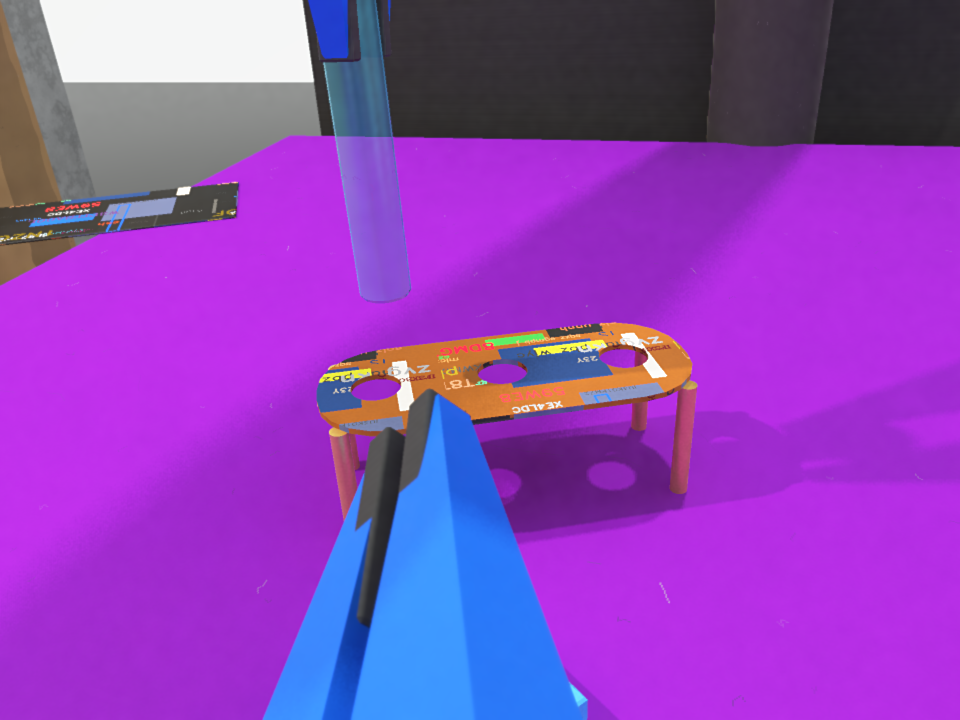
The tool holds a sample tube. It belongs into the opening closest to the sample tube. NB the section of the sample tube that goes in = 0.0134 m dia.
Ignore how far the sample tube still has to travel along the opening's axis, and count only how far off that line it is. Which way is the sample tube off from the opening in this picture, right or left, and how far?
Right, 6 mm

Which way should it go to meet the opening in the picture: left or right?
Left

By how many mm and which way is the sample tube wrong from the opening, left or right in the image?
6 mm right

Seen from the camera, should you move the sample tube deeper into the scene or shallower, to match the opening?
Shallower

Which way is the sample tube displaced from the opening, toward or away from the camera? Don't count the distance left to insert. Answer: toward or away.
away
